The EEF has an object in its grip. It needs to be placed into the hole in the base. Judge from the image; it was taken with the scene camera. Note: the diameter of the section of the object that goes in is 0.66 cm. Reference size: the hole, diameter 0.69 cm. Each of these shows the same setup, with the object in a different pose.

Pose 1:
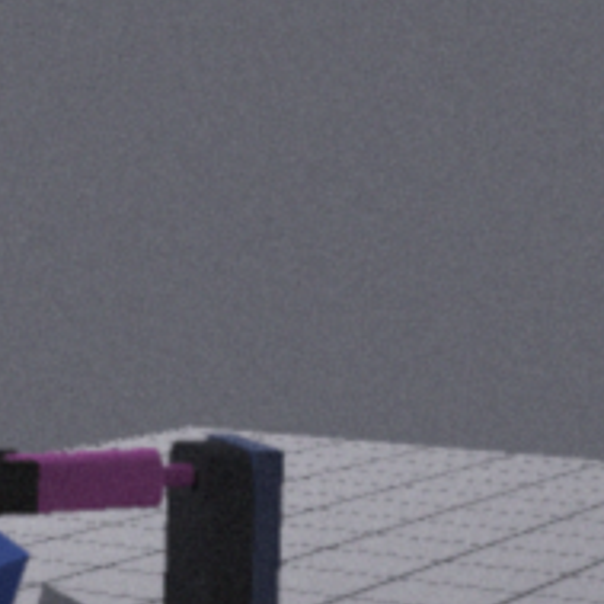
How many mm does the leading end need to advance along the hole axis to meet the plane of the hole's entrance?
2.0 mm

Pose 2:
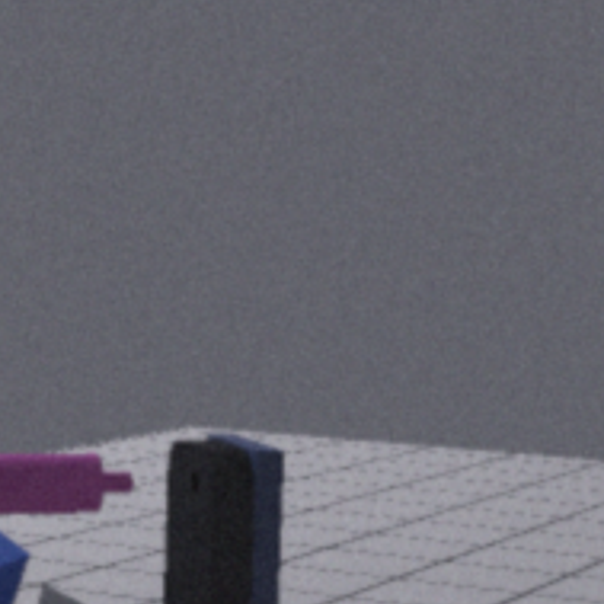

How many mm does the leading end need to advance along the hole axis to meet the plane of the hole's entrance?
19.9 mm

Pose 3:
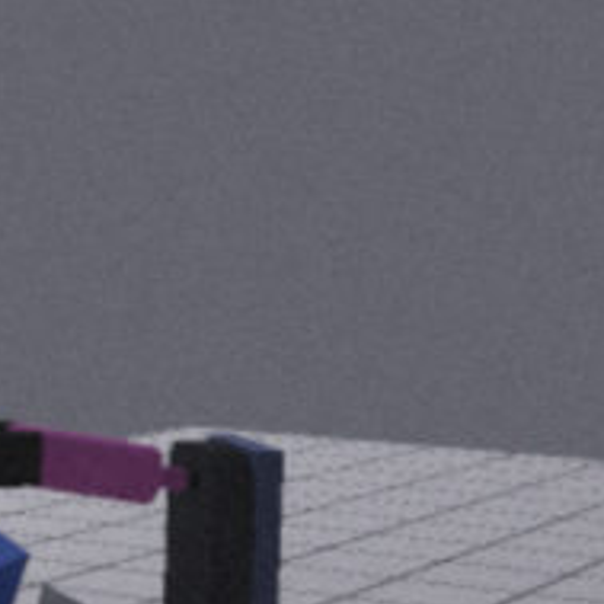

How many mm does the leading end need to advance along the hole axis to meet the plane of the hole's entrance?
4.3 mm

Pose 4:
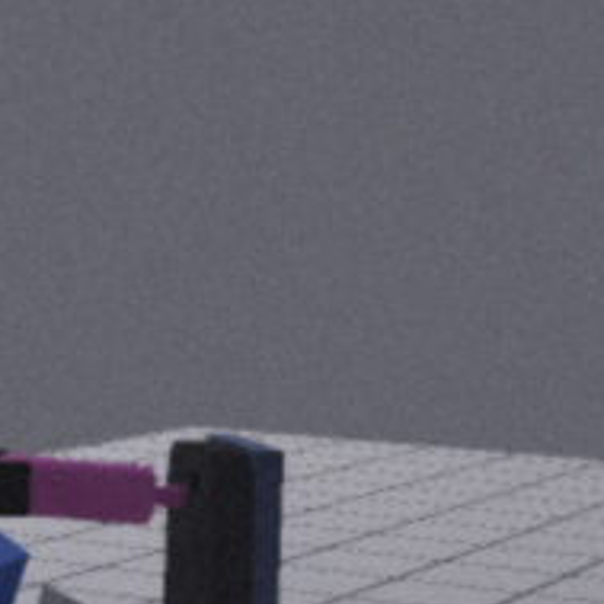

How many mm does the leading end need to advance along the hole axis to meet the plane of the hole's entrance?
5.0 mm

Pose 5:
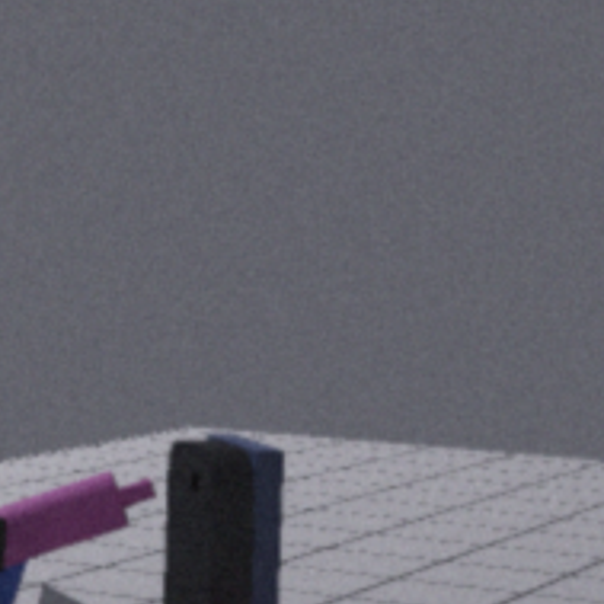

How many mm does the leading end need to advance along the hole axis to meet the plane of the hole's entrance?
12.9 mm

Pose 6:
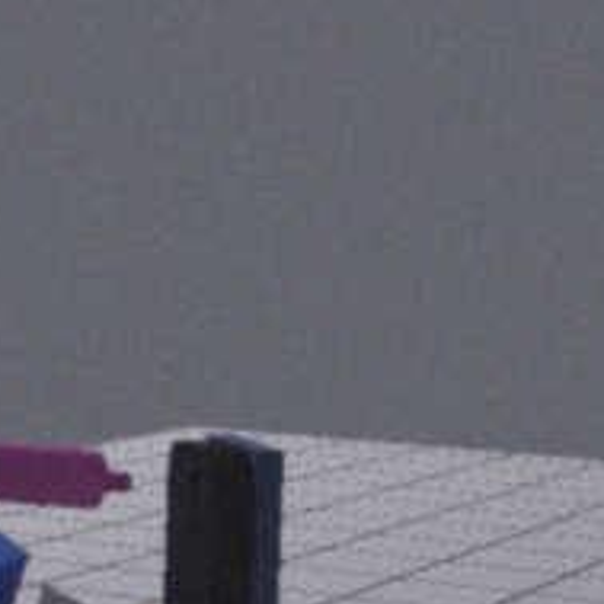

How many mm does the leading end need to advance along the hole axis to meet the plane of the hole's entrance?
20.7 mm

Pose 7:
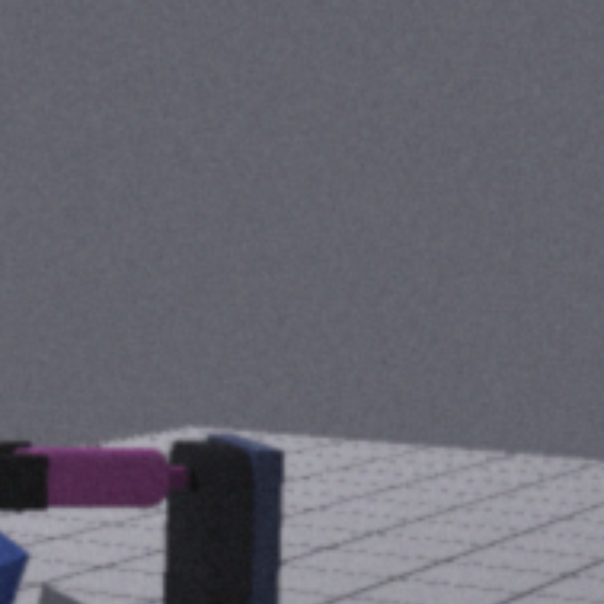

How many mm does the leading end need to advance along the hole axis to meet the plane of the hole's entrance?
1.0 mm

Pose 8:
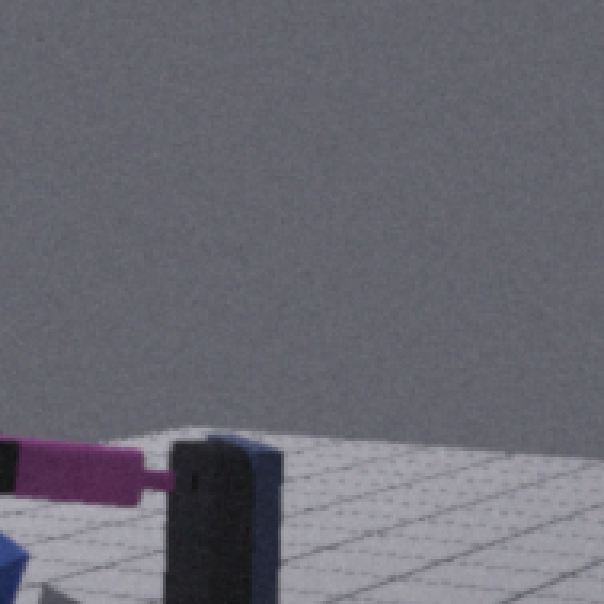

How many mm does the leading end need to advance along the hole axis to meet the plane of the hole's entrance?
8.8 mm
